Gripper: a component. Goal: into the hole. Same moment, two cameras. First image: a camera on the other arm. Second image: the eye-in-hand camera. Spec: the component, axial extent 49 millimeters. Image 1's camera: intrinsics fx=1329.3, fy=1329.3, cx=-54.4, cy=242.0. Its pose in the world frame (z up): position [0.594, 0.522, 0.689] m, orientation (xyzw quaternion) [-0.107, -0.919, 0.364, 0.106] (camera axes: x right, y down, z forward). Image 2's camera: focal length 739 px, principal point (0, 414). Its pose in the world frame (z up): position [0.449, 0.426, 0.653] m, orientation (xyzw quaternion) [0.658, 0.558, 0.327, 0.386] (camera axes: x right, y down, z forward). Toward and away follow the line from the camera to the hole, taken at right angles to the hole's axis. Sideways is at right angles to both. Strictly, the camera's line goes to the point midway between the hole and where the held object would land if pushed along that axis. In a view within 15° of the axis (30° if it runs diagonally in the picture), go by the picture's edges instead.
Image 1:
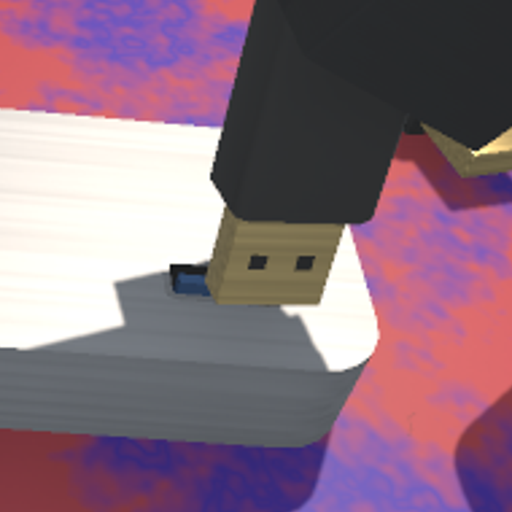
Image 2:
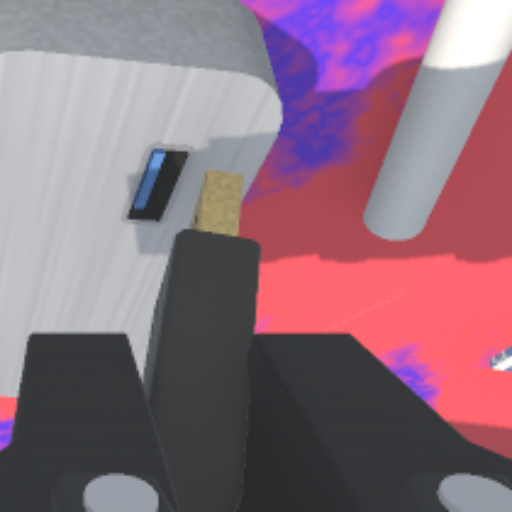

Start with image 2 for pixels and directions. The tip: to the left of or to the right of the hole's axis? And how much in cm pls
right, 0.65 cm

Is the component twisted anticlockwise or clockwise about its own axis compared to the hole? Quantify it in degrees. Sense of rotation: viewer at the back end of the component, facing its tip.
anticlockwise, 7 degrees

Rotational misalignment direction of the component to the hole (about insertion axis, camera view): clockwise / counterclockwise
counterclockwise

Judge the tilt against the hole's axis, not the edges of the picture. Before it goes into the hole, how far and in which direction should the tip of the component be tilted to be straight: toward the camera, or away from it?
6° toward the camera

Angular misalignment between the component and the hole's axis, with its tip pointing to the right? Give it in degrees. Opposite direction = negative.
12

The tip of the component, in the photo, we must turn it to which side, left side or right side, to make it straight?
left
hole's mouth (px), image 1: (222, 282)
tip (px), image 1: (261, 294)
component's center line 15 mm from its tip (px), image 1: (296, 176)
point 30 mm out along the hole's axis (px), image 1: (302, 80)
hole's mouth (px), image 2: (156, 186)
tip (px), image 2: (213, 208)
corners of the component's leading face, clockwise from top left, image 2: (206, 167), (244, 173), (218, 244), (185, 239)
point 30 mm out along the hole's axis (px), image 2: (184, 380)
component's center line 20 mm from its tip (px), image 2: (197, 330)
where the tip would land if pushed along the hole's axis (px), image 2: (207, 179)
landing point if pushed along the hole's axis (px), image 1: (248, 324)
